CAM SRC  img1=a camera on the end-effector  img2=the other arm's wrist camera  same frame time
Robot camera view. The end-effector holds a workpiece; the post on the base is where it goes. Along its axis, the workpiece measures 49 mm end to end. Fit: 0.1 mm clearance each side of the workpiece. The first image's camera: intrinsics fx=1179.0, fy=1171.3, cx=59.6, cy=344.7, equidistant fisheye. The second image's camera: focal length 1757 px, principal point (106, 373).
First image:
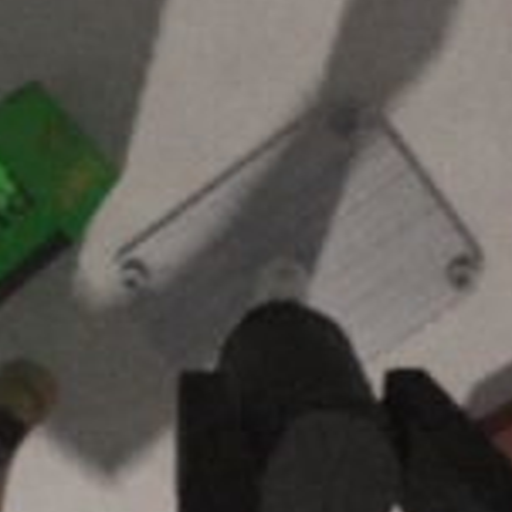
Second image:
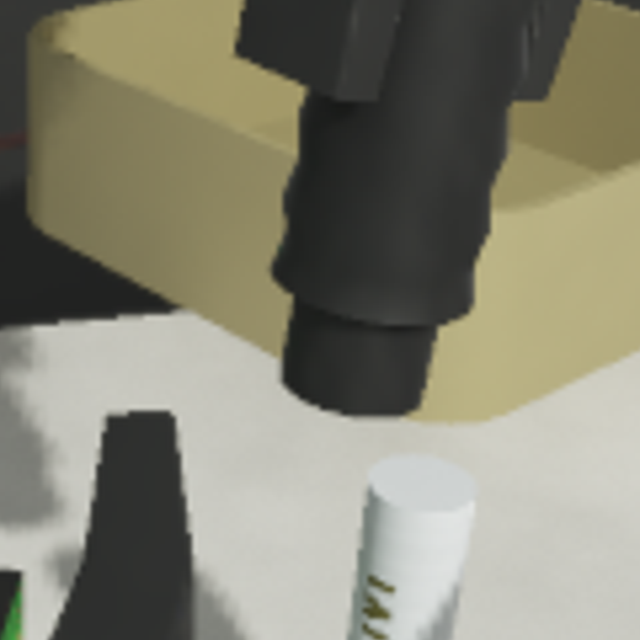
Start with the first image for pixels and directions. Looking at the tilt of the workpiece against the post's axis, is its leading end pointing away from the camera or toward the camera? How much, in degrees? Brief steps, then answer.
Leading end at (278, 345)
30 mm back along its center line: (301, 422)
If it were straight, that would be at (272, 423)
The difference has a component of 1.9 px toward the camera
At about 6.93 px/mm, that's 1.9 / 6.93 = 0.3 mm
Its back end leans asin(0.3 / 30) = 1° that way, so its leading end points away from the camera
Answer: away, 1°
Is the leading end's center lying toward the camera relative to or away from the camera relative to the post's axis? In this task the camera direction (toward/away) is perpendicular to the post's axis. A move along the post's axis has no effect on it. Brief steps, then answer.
The first image: leading end at (278, 345), post at (276, 394)
The second image: leading end at (349, 388), post at (422, 483)
Let g be the gap along the axis, d the offset away from the first image's camera, and s the offset to the right in the first image
s ≈ -0.3 mm
In the first image it looks -7.7 mm out along the axis: 0.38 g + 0.92 d = -7.7
In the second image it looks 8.7 mm out along the axis: 0.85 g - 0.31 d + 0.42 s = 8.7
Solving: g = 6.4 mm, d = -11.0 mm
Answer: toward
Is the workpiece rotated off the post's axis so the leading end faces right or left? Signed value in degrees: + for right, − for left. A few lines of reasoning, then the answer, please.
Leading end at (278, 345)
30 mm back along its center line: (301, 422)
If it were straight, that would be at (272, 423)
The difference has a component of 29.0 px right
At about 7.57 px/mm, that's 29.0 / 7.57 = 3.8 mm
Its back end leans asin(3.8 / 30) = 7° that way, so its leading end points left
Answer: -7
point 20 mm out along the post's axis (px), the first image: (273, 446)
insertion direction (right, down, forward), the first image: [0.19, -0.34, 0.92]
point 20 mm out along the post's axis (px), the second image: (448, 310)
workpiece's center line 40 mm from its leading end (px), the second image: (426, 13)
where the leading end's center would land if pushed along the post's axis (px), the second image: (343, 439)
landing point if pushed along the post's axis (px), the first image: (278, 332)
